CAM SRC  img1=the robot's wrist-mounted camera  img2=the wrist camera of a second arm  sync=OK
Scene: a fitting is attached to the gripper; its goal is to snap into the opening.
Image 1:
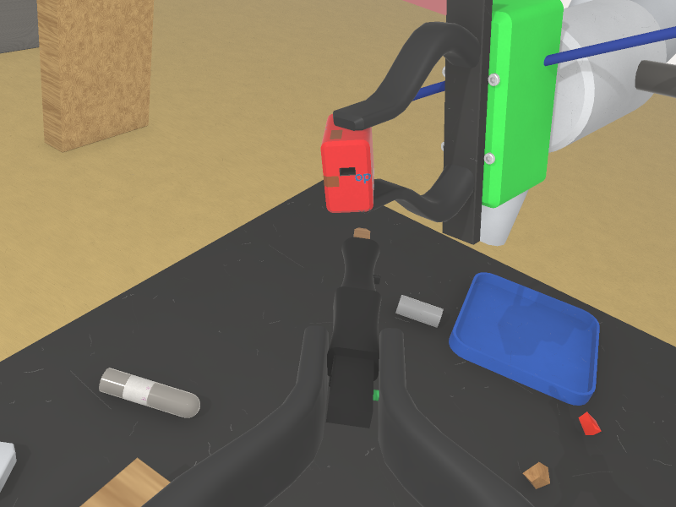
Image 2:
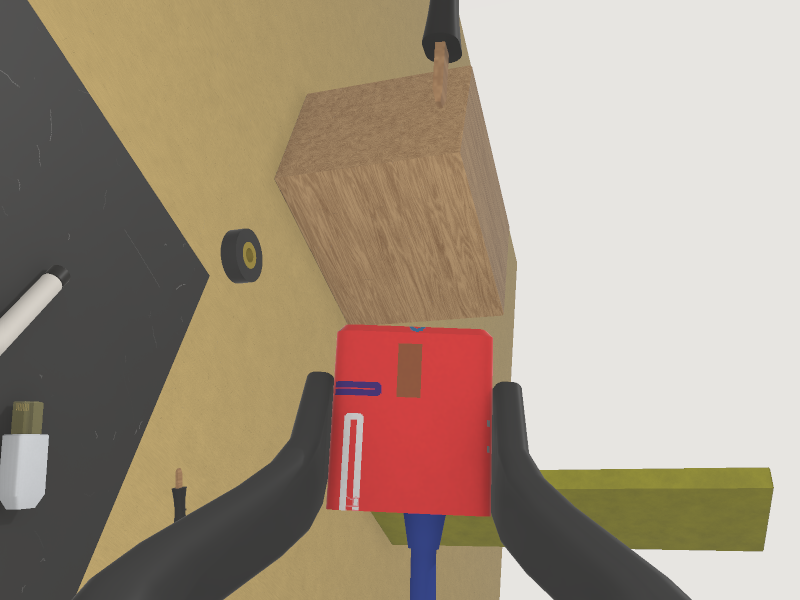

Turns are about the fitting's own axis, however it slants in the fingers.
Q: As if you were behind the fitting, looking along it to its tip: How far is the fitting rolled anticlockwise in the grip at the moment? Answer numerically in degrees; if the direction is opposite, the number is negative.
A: -7
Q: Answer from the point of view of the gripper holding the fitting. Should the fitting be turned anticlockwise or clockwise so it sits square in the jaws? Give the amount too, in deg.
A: anticlockwise, 7°
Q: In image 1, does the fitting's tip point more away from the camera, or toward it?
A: away
